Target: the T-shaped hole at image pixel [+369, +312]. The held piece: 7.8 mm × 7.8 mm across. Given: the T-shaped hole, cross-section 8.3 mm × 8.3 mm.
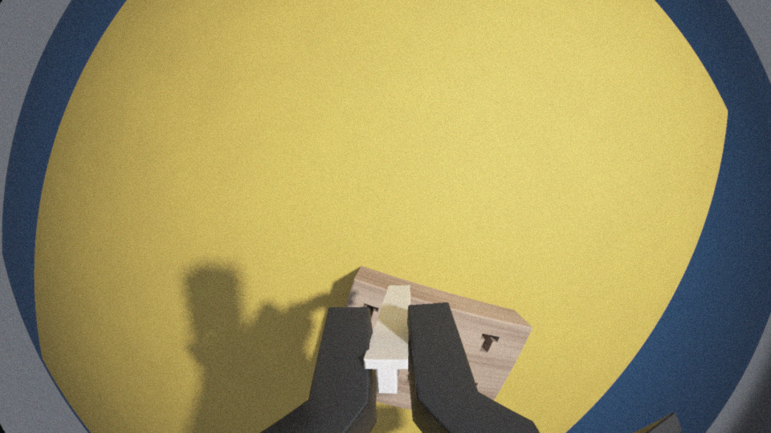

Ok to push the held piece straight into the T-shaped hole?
No. Tilt the held piece's back end 3.2° right and 2.4° away from the camera, pivoting on its tip. Turn it 20.2° clockwise, as seen from its back end. Move the held piece 12 mm left and 27 mm away from the camera. Then guide it straight in.
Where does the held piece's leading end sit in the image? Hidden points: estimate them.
[399, 295]
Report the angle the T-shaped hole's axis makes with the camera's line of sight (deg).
23.6°
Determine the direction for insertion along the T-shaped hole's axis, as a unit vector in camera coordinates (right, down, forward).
[0.02, -0.04, 1.00]
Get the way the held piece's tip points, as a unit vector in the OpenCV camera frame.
[0.07, 0.01, 1.00]
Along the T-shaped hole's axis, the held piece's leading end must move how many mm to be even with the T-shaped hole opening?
40 mm
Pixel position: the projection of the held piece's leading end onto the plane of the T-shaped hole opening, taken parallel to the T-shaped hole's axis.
[399, 269]
